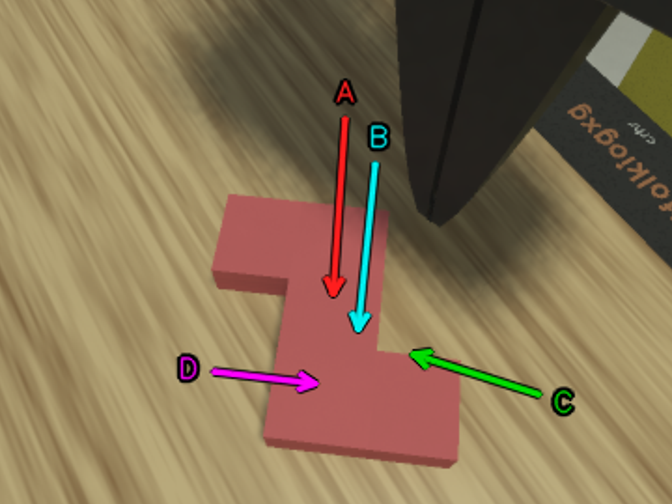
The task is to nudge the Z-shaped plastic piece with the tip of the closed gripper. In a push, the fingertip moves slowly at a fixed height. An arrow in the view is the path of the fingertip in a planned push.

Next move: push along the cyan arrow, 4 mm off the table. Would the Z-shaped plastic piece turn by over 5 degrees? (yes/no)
yes
